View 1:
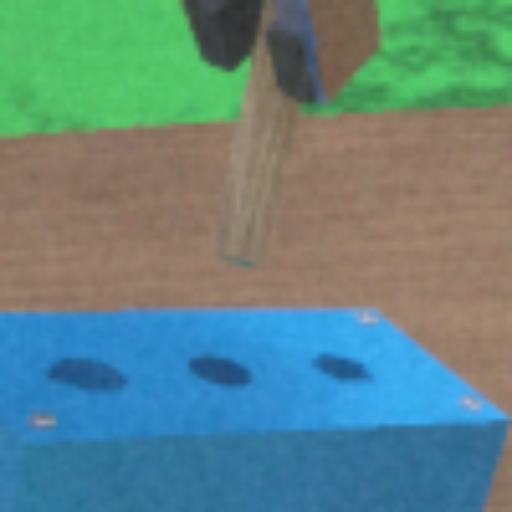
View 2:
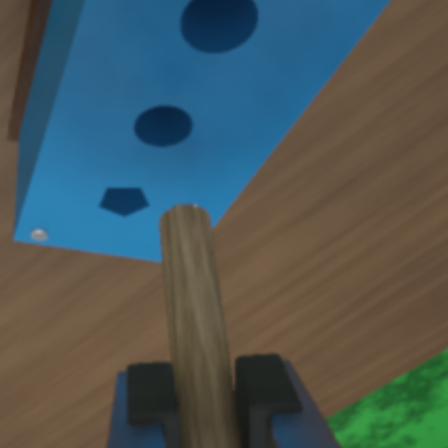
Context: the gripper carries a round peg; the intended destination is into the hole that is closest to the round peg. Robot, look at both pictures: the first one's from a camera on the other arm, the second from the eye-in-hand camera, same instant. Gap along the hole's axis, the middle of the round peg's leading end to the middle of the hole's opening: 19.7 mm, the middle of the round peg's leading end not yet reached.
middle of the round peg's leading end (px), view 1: (239, 257)
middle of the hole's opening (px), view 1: (220, 371)
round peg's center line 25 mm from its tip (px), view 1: (269, 116)
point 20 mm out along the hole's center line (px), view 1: (247, 263)
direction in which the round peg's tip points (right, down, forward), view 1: [-0.25, 0.87, 0.43]
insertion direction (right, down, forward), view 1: [-0.29, 0.87, 0.41]
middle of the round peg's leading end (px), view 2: (183, 214)
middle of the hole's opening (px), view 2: (163, 127)
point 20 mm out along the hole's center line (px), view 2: (169, 212)
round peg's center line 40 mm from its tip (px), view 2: (207, 425)
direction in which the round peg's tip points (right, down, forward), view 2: [-0.07, -0.89, 0.46]
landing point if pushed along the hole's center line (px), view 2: (177, 130)
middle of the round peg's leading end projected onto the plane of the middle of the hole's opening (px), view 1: (212, 363)

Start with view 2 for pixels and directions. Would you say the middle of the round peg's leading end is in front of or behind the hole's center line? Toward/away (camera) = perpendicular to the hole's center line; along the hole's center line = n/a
behind

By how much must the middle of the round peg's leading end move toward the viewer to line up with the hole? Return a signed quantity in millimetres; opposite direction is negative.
1.3

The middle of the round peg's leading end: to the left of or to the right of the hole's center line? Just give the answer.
right

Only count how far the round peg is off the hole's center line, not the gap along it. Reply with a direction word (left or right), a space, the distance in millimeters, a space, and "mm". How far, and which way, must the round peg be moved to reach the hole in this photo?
left 2.6 mm

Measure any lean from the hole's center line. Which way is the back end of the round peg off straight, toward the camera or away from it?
Toward the camera, by 2°.

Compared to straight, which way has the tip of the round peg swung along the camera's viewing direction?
Away from the camera

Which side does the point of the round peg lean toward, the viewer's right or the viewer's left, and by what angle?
The viewer's left, 2°

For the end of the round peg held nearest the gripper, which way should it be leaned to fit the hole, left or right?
left
